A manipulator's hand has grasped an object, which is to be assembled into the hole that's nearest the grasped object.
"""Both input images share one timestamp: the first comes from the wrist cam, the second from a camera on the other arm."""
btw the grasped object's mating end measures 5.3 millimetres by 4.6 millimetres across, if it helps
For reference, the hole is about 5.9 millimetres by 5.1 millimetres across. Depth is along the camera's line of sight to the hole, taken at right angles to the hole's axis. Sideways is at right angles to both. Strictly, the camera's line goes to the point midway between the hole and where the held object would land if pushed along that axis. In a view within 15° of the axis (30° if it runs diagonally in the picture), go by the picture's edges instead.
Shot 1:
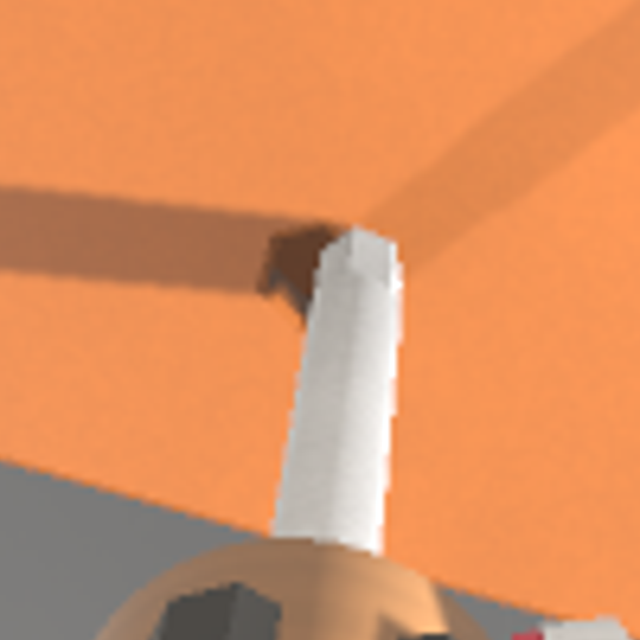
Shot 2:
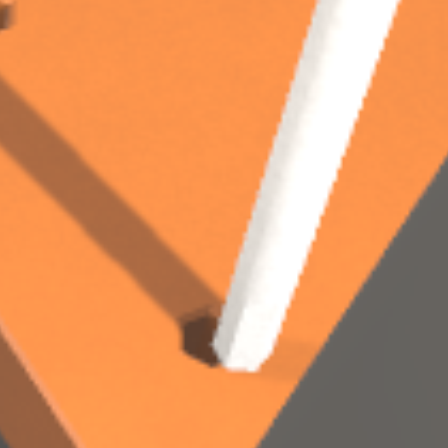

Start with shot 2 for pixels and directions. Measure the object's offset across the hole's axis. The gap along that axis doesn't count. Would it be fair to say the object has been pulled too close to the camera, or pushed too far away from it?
pulled
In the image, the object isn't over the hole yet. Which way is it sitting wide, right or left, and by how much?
Right, 2.9 mm
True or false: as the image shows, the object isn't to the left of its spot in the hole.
True
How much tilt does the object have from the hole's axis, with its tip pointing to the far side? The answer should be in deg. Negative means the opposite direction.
+3
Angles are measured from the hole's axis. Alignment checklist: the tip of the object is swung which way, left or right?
right
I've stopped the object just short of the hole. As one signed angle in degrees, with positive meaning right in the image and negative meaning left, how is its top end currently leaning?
-3°
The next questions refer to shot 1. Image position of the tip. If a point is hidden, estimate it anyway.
(361, 266)
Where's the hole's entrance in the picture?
(313, 274)
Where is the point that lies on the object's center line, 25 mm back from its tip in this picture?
(343, 402)
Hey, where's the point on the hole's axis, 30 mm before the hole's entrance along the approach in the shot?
(293, 404)
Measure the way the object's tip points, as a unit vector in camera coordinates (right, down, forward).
[0.10, -0.13, 0.99]
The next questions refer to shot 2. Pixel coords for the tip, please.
(241, 351)
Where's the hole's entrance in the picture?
(211, 336)
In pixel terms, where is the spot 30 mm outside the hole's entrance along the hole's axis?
(309, 83)
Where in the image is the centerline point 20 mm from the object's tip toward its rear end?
(291, 200)
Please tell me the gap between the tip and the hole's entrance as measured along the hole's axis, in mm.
0.3 mm
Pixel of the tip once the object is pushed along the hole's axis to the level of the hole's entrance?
(240, 353)
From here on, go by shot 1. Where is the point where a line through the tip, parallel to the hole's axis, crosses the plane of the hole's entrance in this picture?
(361, 265)
